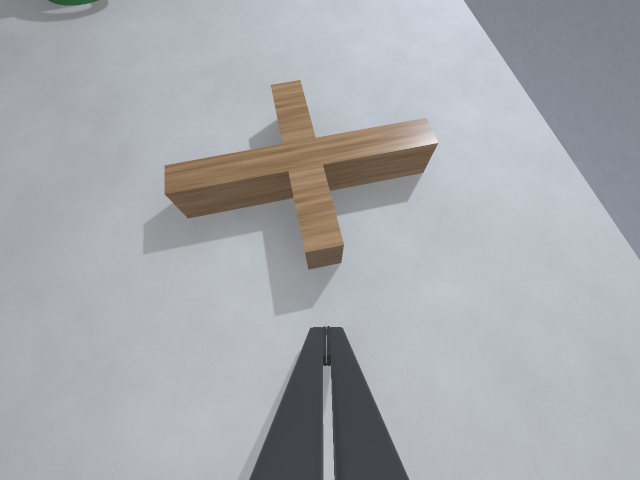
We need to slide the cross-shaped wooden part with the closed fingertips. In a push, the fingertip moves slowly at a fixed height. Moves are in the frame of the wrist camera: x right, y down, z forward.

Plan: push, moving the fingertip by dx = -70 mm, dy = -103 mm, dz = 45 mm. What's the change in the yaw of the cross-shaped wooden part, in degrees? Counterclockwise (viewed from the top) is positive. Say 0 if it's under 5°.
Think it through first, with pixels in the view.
The push goes from (326, 330) to (217, 150).
In the view, it goes mostly up.
The center of mass is at (304, 169). Projected to the push's height, it's at (304, 174).
The push's line passes left of the center of mass.
Pushing up, left of the center of mass, turns it clockwise.
Answer: -29

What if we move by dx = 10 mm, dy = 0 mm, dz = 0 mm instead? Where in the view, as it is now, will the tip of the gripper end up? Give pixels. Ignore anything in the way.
(346, 330)

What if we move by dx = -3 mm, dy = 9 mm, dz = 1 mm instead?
(319, 348)

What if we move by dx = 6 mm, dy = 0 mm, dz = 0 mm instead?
(337, 330)
